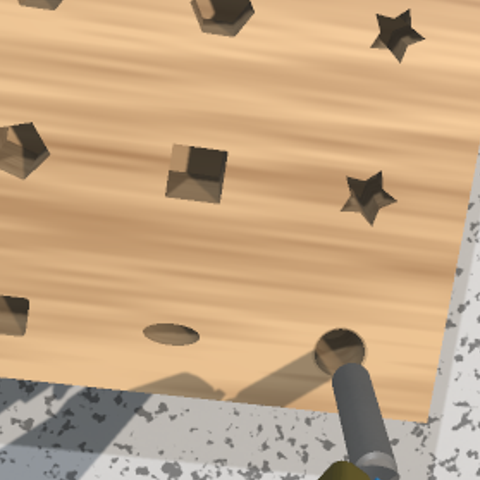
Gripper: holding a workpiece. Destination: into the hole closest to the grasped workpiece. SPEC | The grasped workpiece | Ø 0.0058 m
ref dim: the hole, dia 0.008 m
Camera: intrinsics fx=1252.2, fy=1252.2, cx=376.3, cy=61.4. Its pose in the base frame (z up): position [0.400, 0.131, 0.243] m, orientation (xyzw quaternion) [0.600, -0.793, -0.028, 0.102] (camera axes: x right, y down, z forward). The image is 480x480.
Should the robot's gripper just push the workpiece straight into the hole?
Yes. It's lined up and straight, so push it straight in.

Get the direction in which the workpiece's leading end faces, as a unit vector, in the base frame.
[0.00, 0.00, -1.00]

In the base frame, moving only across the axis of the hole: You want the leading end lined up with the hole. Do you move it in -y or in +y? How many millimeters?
+y, 0.6 mm

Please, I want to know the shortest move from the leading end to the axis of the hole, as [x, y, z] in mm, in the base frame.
[0.0, 0.6, 0.0]
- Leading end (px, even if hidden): [350, 379]
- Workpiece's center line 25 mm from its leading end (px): [371, 459]
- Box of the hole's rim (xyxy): [314, 329, 364, 377]
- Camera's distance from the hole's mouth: 20.2 cm
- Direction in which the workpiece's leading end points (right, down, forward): [-0.13, -0.17, 0.98]
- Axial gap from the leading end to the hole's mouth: 10.3 mm
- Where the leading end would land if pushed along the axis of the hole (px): [343, 352]
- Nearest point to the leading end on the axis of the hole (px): [346, 380]
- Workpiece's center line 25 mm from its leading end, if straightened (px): [371, 459]
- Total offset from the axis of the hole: 0.6 mm
